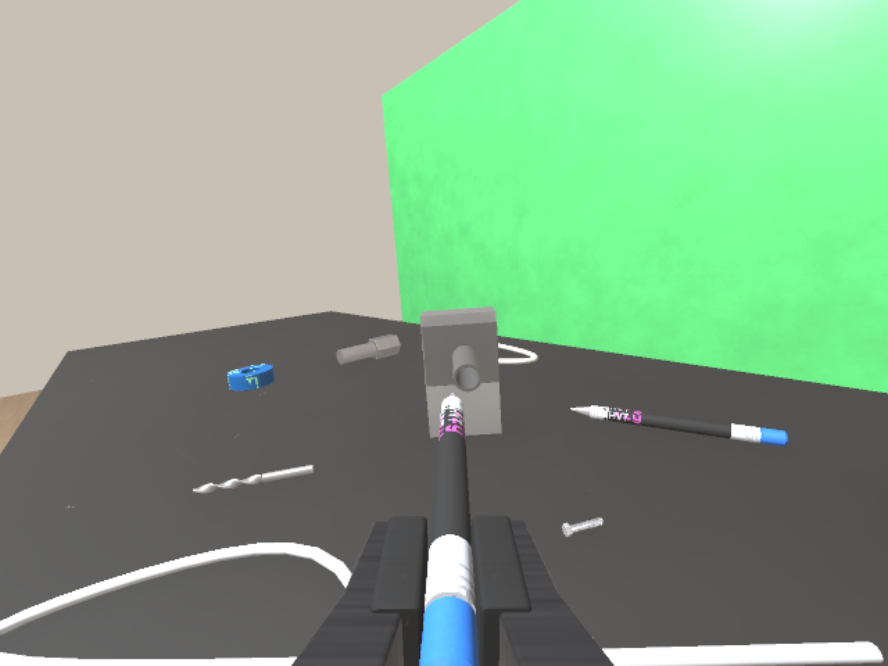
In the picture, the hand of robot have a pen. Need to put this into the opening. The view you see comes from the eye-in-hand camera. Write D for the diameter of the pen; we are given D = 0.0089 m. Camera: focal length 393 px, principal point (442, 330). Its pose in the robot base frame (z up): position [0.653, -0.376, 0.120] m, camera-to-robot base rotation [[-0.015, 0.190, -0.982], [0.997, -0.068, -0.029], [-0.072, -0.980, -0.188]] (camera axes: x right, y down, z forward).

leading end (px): (452, 394)
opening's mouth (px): (467, 378)
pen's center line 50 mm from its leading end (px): (451, 449)
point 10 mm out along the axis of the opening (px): (468, 384)
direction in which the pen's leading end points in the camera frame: [0.03, -0.19, 0.98]
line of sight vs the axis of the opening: 18 degrees
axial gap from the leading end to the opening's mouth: 18.3 mm
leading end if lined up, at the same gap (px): (469, 390)
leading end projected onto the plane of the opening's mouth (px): (452, 380)
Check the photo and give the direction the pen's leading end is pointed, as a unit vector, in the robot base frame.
[-1.00, 0.02, 0.00]
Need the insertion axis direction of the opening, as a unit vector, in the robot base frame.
[-1.00, 0.00, 0.00]
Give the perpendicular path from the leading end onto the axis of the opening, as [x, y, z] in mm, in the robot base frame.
[0.0, 7.5, 0.9]
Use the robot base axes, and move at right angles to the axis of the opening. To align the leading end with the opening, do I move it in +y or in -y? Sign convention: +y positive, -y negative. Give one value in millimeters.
7.5
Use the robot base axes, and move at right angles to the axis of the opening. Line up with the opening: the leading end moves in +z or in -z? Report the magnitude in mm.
+z, 0.9 mm
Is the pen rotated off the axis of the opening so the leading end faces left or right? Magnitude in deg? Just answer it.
right, 1 degree
